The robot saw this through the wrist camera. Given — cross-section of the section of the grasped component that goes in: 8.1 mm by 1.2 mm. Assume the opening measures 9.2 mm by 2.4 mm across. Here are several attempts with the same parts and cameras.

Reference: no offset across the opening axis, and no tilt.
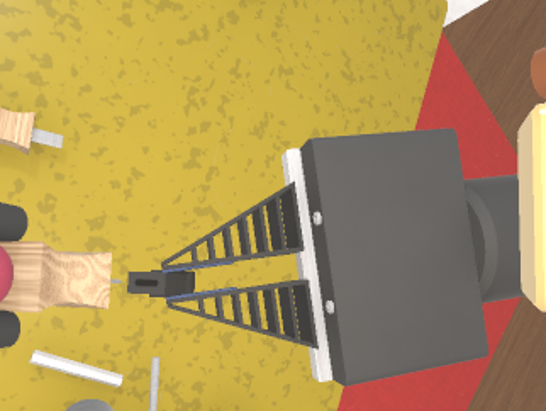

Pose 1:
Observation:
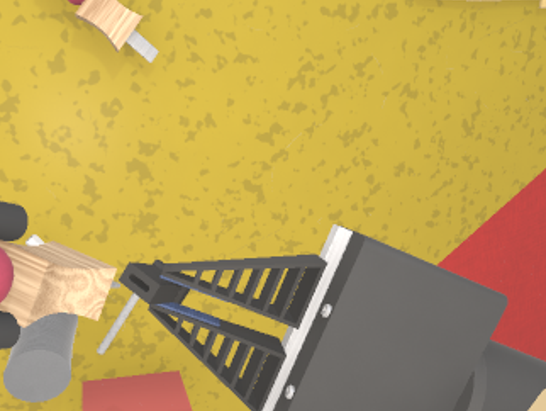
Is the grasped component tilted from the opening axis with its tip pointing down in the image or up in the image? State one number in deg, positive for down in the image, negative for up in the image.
+1

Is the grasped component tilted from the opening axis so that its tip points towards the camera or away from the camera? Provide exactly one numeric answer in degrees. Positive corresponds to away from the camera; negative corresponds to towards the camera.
+1

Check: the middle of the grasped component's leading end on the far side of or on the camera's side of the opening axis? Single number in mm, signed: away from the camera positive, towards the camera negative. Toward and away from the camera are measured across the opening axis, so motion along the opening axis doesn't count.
-1.4

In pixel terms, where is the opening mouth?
[138, 282]

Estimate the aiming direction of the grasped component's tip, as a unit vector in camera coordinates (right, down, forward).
[0.25, 0.06, 0.97]

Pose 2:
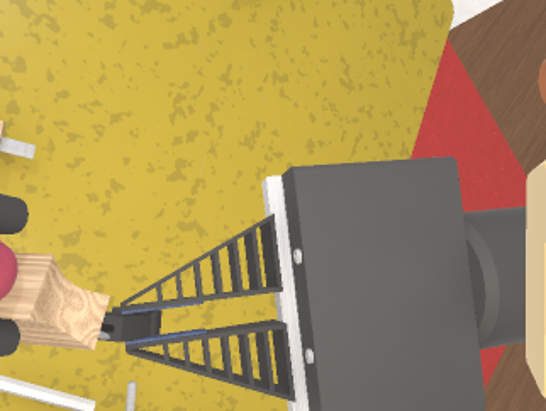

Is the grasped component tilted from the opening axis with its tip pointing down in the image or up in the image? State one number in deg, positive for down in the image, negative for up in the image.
+21

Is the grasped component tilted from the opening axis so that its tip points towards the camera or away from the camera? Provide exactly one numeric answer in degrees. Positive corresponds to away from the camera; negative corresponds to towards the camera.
+6

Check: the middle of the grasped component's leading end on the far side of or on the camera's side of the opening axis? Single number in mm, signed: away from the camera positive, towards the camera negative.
-2.7

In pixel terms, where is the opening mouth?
[101, 327]

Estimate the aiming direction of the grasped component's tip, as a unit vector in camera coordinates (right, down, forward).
[0.18, 0.42, 0.89]

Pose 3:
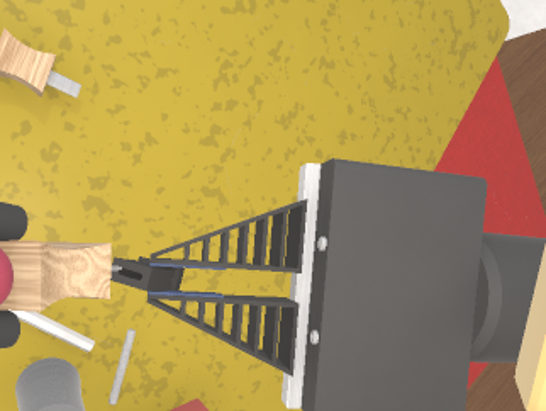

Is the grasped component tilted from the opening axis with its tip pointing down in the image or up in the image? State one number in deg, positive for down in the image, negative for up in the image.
-5

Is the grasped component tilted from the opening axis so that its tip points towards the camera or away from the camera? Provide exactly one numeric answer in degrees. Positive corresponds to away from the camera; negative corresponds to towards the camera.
-1

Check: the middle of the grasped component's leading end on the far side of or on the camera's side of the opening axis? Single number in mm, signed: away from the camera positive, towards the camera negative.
-0.7

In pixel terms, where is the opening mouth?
[129, 274]

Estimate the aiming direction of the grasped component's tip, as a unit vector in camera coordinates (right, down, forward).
[0.25, -0.03, 0.97]

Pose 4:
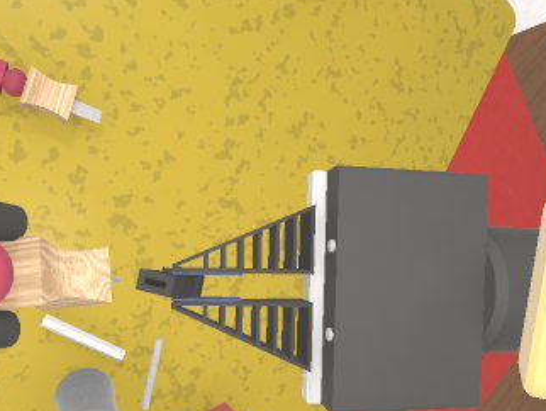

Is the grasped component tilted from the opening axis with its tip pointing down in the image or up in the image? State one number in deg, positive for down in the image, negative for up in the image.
0

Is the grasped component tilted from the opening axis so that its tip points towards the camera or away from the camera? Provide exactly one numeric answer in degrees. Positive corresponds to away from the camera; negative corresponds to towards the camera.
+2

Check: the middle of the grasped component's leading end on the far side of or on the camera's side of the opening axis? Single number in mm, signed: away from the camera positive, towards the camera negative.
-0.2

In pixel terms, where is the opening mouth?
[154, 283]

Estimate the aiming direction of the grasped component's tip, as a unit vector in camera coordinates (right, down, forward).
[0.25, 0.06, 0.97]

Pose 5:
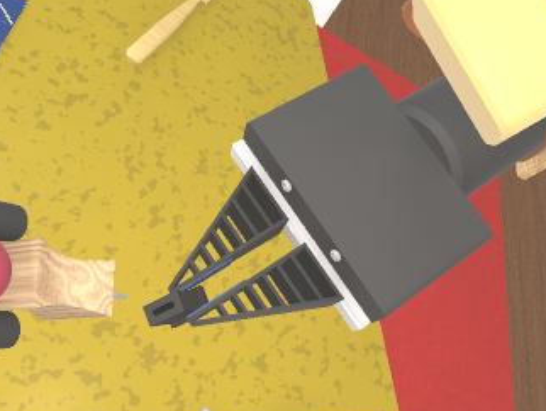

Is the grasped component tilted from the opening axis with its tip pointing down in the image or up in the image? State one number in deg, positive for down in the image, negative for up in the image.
+7

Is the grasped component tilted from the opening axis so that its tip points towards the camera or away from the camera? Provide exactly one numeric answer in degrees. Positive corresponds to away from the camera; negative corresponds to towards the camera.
-3

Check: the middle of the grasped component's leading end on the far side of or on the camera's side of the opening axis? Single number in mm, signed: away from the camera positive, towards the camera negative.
+1.6

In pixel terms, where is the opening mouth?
[163, 308]

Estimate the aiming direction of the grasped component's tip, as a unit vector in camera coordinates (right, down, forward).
[0.31, 0.18, 0.93]

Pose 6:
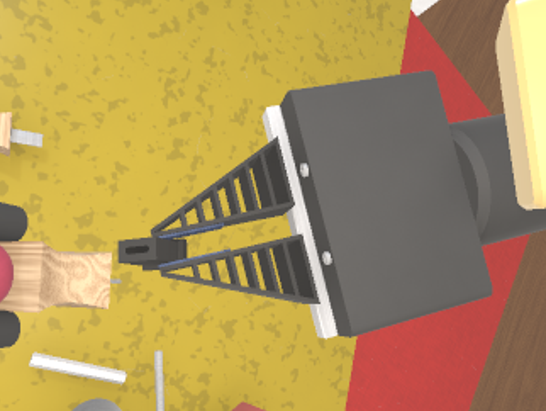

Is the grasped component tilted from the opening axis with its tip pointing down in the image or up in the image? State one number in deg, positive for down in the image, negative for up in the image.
0

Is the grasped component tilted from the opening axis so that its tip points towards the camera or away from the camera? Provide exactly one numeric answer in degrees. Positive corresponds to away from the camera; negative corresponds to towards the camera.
0

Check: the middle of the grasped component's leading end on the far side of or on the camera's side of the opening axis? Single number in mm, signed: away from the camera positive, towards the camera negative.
-2.4

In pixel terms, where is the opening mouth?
[136, 249]

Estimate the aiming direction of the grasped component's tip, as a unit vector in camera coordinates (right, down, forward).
[0.25, 0.06, 0.97]

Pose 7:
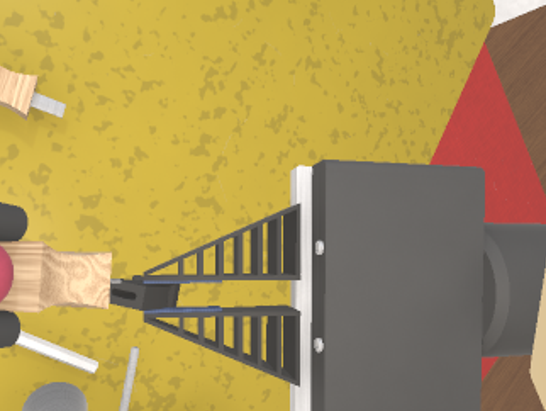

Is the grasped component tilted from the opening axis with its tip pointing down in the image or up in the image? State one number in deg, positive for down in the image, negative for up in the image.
+1

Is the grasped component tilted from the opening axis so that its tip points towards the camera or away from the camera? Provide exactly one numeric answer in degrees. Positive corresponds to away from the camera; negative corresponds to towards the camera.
0

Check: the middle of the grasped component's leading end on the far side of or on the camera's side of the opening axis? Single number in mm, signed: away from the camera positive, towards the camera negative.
-0.6

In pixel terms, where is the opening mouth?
[123, 294]

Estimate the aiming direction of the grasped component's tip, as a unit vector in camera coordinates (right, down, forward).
[0.25, 0.06, 0.97]
